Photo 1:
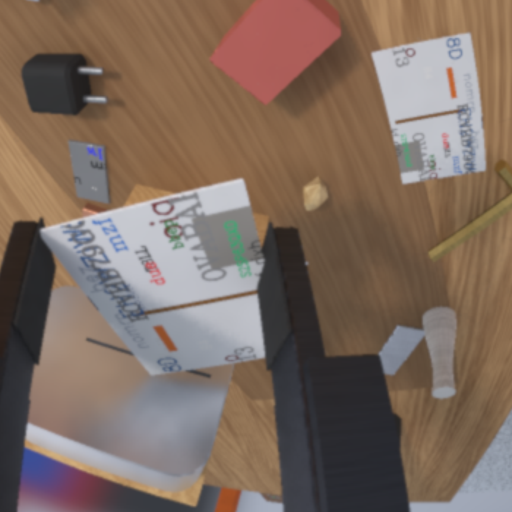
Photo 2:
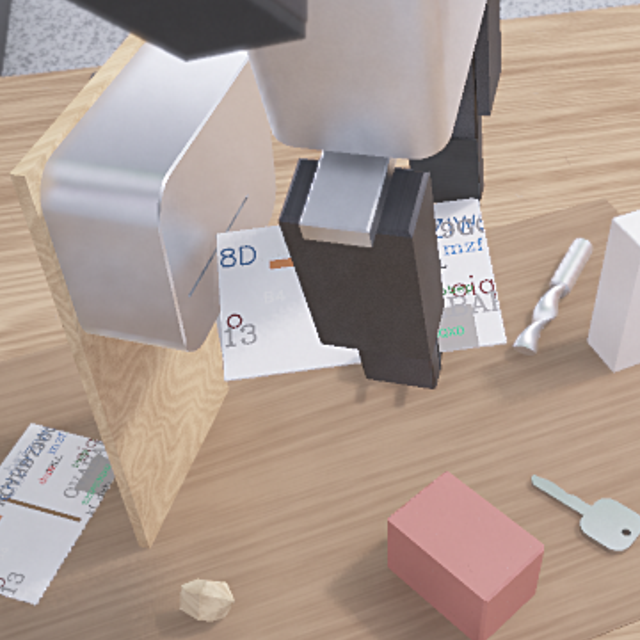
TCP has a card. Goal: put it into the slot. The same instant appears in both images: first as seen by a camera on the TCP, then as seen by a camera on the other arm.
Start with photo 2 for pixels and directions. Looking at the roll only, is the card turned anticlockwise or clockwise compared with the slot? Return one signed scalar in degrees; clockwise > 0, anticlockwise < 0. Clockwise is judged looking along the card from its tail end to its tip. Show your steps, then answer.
Across its tip, its midline runs from [216, 238] to [224, 376]
Matched to the slot, that would run from [221, 254] to [218, 362]
So it's rolled about 17° anticlockwise
Answer: -17
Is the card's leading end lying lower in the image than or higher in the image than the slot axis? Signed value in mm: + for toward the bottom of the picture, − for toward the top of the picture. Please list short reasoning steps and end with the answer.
Tip at [220, 305], slot at [219, 243]
Gap along the axis ≈ 10.9 mm
Pushed straight in, it lands at [188, 299]
Its miss has a component of 60.3 px toward the bottom of the picture
Scale that way ≈ 3.08 px/mm
Offset = 60.3 / 3.08 = 19.6 mm
Answer: 19.6
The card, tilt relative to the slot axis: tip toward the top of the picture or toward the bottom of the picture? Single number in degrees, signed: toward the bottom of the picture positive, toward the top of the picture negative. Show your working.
Tip at [220, 305]
50 mm back along its center line: [377, 283]
If it were straight, that would be at [373, 331]
The difference has a component of 48.0 px toward the top of the picture
At about 3.25 px/mm, that's 48.0 / 3.25 = 14.8 mm
Its tail end leans asin(14.8 / 50) = 17° that way, so its tip points toward the bottom of the picture
Answer: 17
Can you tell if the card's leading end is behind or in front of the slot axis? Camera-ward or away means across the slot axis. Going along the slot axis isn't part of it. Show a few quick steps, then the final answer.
Photo 2: tip at [220, 305], slot at [219, 243]
Photo 1: tip at [216, 364], slot at [147, 358]
Let g be the gap along the axis, d the offset away from photo 2's camera, and s the offset downward in photo 2
s ≈ 19.6 mm
In photo 2 it looks 2.7 mm out along the axis: 0.93 g + 0.36 d - 0.01 s = 2.7
In photo 1 it looks -3.0 mm out along the axis: 0.45 g + 0.79 d + 0.42 s = -3.0
Solving: g = 11.1 mm, d = -20.5 mm
Answer: in front
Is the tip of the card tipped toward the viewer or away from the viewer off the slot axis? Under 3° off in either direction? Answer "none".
toward
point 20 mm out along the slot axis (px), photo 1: [147, 334]
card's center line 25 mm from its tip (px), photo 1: [200, 333]
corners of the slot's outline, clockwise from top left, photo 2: [246, 194], [247, 198], [190, 297], [189, 293]
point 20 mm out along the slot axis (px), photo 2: [276, 252]
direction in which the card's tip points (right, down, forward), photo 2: [-0.99, 0.13, 0.03]
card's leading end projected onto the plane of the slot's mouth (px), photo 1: [213, 376]
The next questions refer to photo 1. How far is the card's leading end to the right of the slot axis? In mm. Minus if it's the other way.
28.0
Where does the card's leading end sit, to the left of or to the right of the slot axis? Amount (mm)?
28.0 mm right
